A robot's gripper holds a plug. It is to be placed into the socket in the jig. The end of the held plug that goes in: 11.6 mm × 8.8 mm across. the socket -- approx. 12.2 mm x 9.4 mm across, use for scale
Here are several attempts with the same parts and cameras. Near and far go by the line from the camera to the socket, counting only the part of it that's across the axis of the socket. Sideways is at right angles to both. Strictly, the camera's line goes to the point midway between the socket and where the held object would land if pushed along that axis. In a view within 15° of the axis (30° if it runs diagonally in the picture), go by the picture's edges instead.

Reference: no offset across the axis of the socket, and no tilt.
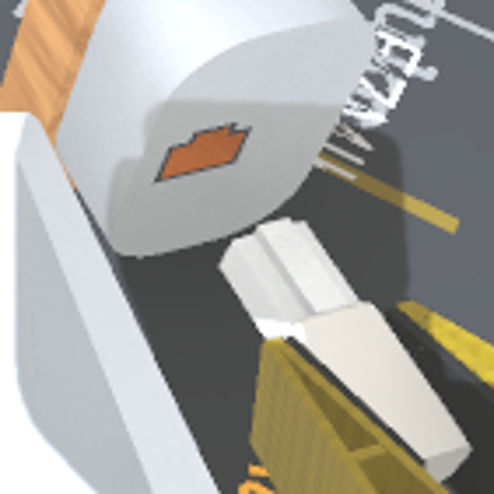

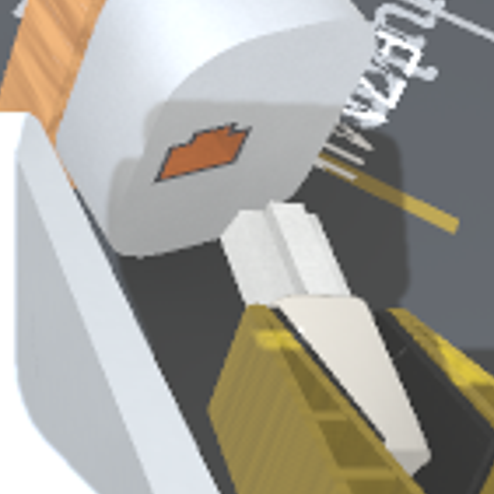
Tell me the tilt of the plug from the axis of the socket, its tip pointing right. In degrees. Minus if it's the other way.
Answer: +10
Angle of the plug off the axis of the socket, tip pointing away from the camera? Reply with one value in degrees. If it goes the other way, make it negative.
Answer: +7
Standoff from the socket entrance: 0.016 m

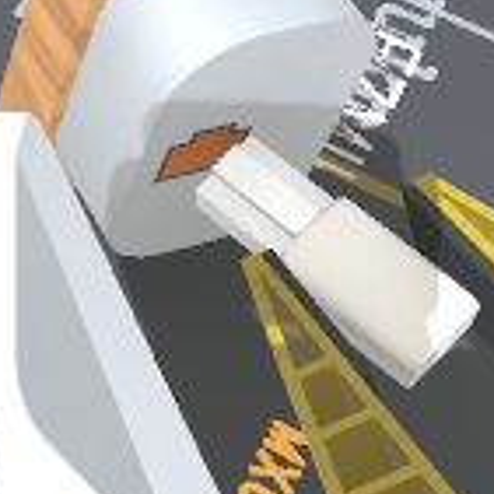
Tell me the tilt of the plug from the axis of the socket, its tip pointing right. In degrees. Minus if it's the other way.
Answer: -18
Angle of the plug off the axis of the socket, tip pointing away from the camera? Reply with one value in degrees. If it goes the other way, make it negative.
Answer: -12
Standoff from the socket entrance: 0.004 m

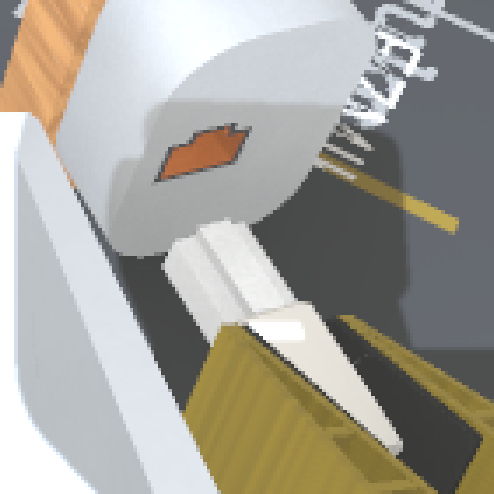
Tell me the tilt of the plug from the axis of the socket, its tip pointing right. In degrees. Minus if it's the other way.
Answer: 0
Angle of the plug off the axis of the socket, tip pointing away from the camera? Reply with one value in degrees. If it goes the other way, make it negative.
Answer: -1
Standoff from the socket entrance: 0.012 m

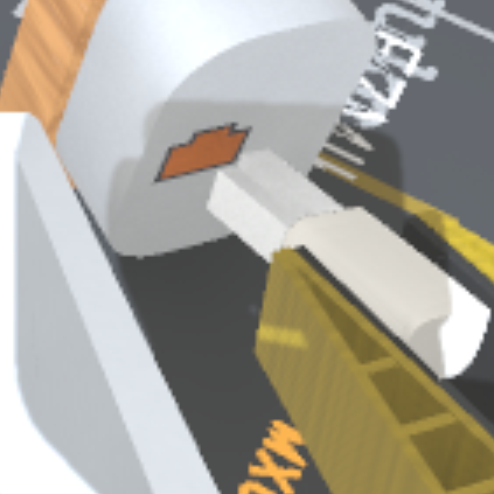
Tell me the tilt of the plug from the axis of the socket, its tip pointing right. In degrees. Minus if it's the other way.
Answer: -14
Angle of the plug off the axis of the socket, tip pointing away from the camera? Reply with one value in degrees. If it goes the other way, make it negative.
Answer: +11
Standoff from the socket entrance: 0.009 m

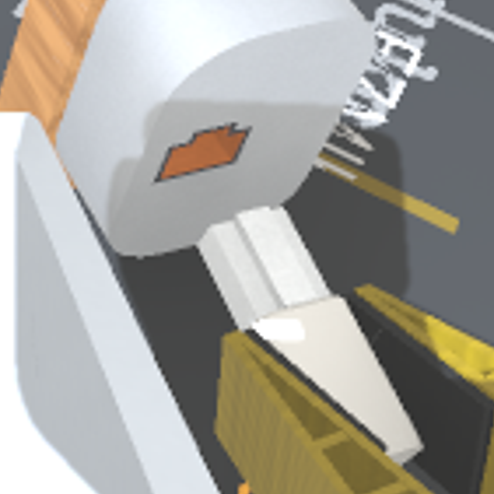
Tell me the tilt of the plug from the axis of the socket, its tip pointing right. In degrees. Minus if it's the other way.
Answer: +5
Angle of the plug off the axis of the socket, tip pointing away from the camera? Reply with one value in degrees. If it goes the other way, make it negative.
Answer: -7
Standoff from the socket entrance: 0.011 m
